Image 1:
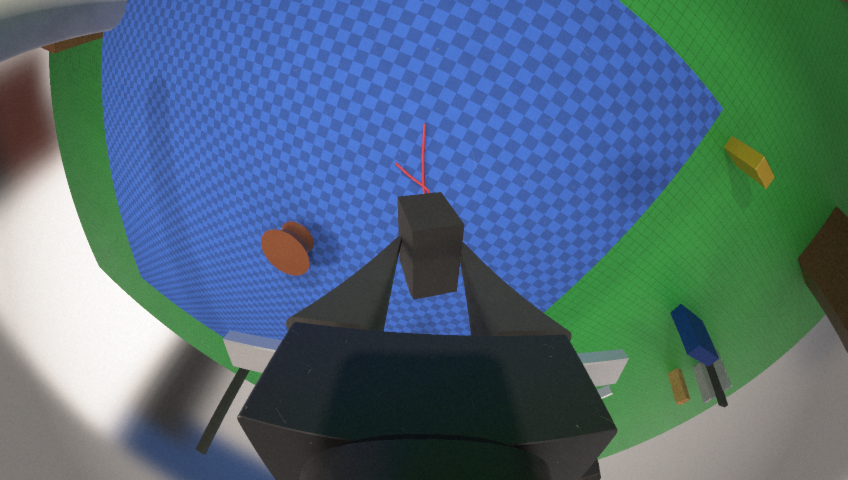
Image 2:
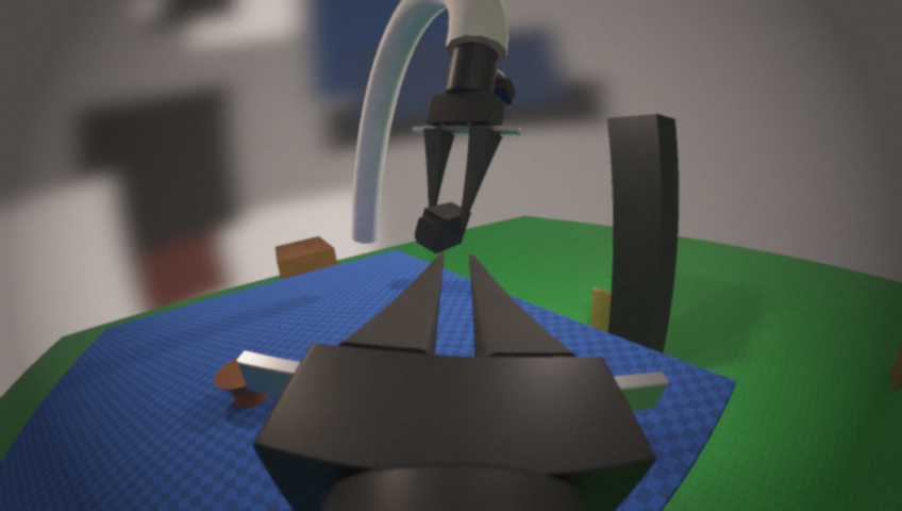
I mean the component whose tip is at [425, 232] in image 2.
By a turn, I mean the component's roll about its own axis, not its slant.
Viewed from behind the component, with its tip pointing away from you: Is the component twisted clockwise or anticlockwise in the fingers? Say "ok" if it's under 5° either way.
Anticlockwise

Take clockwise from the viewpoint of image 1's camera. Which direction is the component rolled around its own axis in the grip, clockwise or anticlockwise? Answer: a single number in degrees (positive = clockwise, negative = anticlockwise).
-17.1

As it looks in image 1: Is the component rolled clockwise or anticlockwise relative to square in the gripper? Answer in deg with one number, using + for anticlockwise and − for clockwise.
17.1

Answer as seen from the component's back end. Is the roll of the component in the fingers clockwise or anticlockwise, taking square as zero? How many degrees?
17.1° anticlockwise

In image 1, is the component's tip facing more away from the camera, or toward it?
Away
